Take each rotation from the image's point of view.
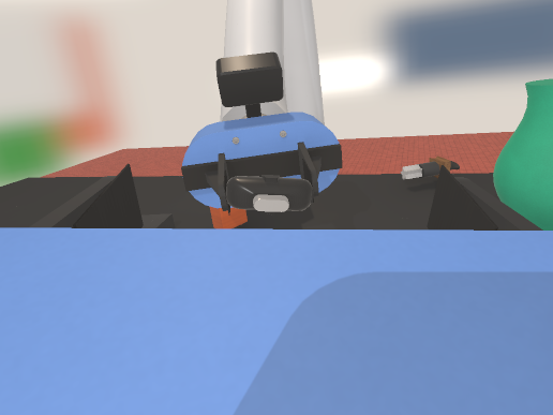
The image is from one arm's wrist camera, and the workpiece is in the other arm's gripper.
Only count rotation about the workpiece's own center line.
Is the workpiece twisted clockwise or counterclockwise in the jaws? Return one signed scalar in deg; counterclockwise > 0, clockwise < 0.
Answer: -11
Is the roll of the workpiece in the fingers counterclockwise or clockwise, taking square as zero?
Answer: Clockwise
